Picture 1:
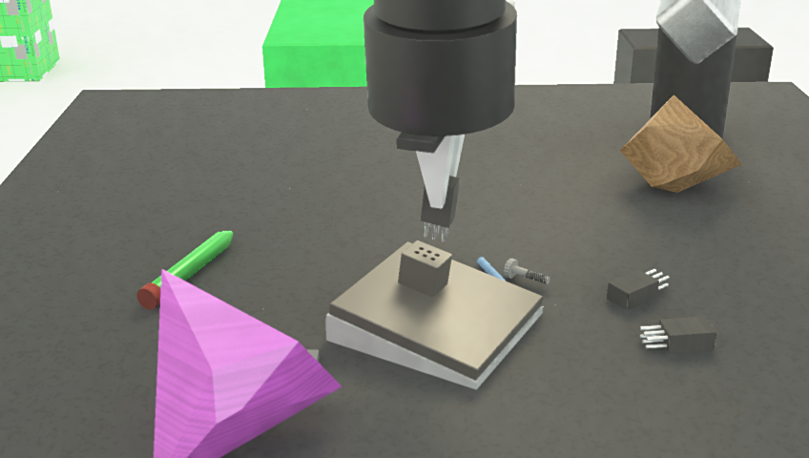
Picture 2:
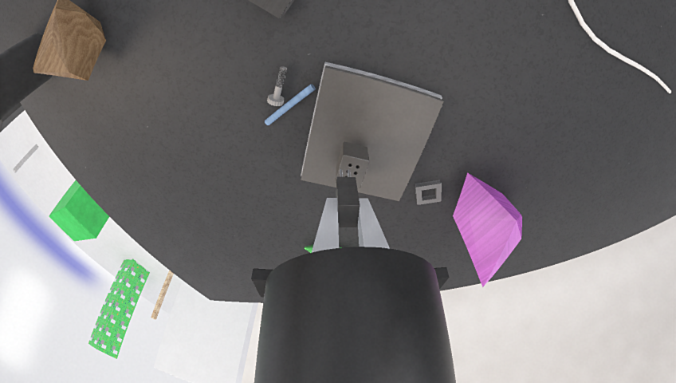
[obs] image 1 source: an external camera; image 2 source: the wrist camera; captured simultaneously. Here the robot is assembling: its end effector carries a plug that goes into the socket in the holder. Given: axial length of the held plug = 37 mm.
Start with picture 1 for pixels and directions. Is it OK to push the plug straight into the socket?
No. Tilt the plug's tail end 4° away from the viewer, pivoting on its tip. Twist it 12° clockwise, as seen from its tail end. Shift the plug 3.2 mm to the left and 4.6 mm toward the viewer. Then slide it straight in.
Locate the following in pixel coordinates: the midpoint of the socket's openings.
(427, 253)
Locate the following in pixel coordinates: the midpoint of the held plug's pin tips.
(435, 236)
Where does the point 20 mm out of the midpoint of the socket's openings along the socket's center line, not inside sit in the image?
(431, 222)
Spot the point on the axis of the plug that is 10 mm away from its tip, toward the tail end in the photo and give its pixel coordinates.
(437, 221)
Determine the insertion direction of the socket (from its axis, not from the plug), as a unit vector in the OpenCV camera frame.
[-0.11, 0.85, 0.51]
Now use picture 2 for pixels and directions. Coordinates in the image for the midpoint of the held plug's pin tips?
(344, 177)
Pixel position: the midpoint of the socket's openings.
(352, 172)
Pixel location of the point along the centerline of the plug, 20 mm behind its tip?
(346, 196)
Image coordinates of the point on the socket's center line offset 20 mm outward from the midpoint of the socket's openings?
(352, 190)
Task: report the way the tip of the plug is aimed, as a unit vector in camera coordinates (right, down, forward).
[-0.01, -0.60, 0.80]
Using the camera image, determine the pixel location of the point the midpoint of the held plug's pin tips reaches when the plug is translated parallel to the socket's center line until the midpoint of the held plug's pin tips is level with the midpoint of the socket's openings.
(344, 169)
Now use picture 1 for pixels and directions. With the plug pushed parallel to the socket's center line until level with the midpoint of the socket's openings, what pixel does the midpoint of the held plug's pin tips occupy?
(433, 250)
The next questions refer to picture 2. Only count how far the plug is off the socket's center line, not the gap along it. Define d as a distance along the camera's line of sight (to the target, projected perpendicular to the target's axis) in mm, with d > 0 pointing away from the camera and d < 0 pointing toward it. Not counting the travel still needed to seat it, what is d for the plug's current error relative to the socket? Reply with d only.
-2.4
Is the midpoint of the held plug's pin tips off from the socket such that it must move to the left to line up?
No
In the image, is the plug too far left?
Yes
